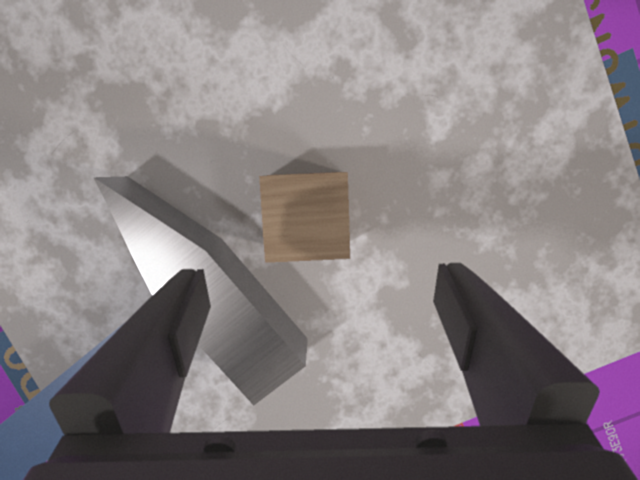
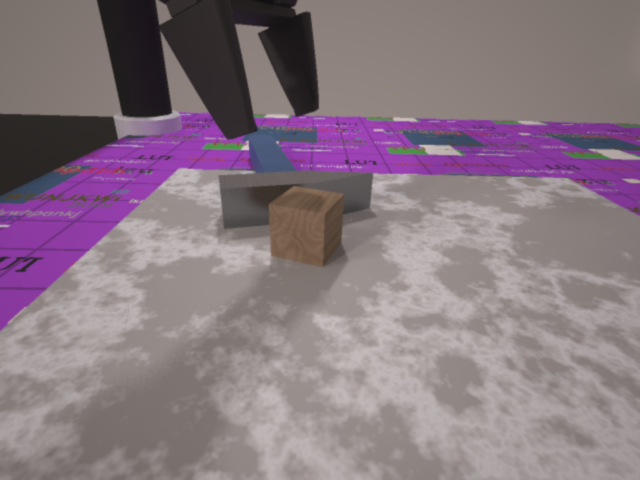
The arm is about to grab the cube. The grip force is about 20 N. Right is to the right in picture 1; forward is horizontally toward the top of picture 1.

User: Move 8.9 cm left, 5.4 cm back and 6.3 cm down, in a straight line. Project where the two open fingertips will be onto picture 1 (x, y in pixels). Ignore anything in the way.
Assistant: (58, 360) and (201, 357)

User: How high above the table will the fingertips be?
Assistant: 1.4 cm

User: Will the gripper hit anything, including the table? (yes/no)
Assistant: yes
